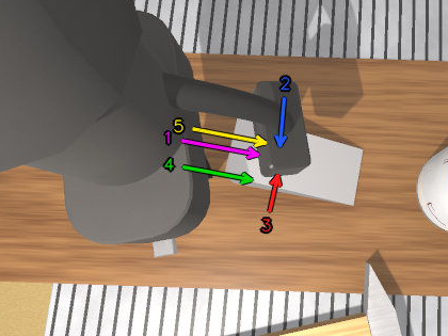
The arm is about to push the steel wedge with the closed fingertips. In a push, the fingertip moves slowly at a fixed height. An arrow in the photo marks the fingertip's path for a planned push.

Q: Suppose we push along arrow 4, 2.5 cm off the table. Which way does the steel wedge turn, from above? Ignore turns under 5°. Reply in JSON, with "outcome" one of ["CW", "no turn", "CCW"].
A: {"outcome": "CCW"}

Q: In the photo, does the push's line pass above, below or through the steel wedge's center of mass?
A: Below it

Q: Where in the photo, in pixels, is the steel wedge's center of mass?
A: [280, 160]

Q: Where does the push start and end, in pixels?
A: From [183, 167] to [251, 179]
